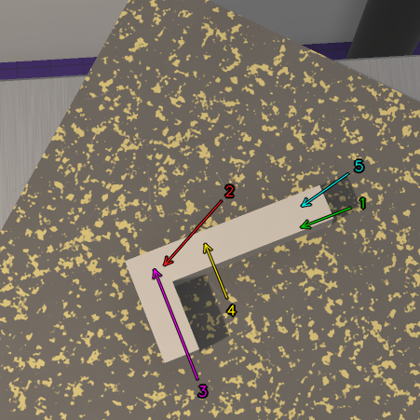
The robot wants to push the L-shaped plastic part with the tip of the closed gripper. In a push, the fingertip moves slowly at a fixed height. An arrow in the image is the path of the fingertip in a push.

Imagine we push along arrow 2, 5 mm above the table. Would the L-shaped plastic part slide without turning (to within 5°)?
No.
